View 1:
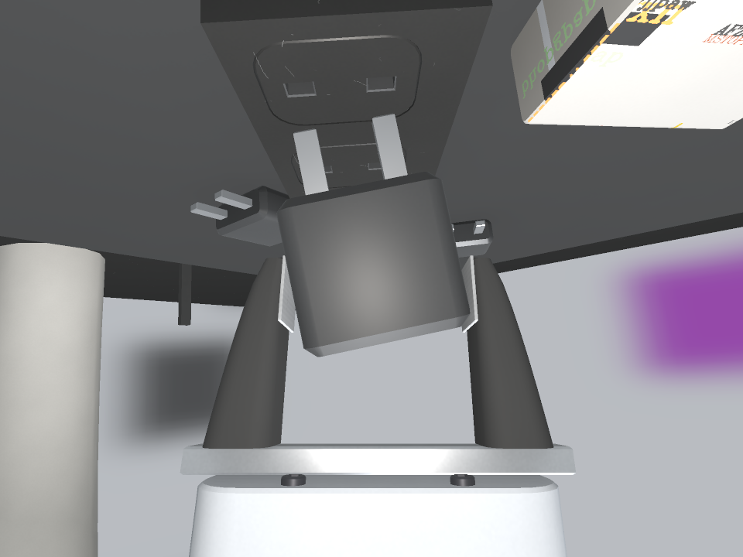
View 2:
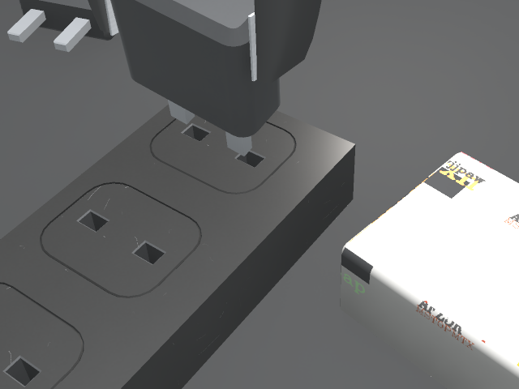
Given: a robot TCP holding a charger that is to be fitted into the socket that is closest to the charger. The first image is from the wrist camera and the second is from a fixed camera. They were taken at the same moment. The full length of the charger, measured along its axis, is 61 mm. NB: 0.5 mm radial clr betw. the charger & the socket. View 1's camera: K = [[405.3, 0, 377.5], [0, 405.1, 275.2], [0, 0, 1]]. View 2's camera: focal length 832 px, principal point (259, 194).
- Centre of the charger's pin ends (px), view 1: (344, 125)
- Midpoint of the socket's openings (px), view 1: (340, 87)
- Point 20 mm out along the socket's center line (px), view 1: (345, 154)
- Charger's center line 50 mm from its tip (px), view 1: (380, 301)
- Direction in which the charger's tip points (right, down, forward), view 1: [-0.20, -0.98, 0.03]
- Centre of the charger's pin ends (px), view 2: (211, 132)
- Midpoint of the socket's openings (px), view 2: (222, 144)
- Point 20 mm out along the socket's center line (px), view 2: (217, 94)
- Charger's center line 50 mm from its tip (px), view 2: (192, 14)
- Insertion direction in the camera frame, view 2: [0.05, 0.71, 0.70]
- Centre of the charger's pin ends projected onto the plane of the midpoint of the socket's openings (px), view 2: (213, 152)
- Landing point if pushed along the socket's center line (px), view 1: (342, 98)
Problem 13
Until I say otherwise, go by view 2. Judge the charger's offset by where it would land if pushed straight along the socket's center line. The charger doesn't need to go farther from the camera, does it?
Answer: Yes, it does.
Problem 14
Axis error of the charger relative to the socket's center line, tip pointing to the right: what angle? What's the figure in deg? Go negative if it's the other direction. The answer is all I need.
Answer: 1
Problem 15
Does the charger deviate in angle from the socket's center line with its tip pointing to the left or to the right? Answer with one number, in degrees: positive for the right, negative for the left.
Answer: 1
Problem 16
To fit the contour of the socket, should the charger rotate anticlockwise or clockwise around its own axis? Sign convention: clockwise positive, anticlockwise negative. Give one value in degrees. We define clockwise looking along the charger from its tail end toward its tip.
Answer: 1
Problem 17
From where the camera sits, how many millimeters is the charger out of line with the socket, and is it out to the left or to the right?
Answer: 3.2 mm, to the left
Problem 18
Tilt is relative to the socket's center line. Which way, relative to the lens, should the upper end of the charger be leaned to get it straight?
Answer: Away from the lens
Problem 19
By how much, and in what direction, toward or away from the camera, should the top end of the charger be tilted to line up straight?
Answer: 12° away from the camera
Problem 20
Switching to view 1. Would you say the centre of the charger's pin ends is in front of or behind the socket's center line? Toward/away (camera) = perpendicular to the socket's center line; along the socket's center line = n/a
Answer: Behind
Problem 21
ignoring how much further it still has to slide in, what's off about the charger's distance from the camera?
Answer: it's too far
